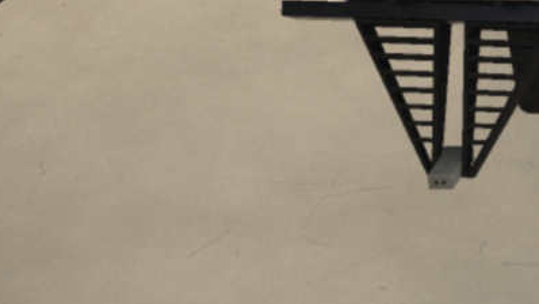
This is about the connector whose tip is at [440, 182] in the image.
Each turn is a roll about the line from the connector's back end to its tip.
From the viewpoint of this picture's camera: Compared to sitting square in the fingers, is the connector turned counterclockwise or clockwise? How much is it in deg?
4° counterclockwise
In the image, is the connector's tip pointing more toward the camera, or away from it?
Toward
